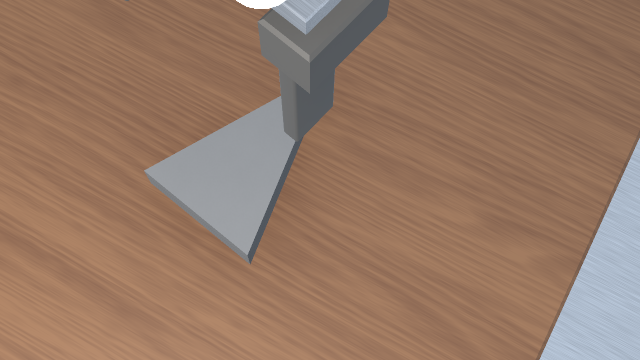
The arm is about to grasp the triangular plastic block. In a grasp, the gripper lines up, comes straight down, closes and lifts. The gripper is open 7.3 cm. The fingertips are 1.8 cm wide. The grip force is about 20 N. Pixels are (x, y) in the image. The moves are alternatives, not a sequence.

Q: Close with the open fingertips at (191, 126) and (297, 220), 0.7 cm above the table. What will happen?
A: It's held firmly, and lifts cleanly.

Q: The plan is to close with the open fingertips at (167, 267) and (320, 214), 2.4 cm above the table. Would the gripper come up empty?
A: Yes

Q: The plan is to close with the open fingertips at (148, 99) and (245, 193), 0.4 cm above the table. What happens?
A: A finger hits the triangular plastic block on the way in.

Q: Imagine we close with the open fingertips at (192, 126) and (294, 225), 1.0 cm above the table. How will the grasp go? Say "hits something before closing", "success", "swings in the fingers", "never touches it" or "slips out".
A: success

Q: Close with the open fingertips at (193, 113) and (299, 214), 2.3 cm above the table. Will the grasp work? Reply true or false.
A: false
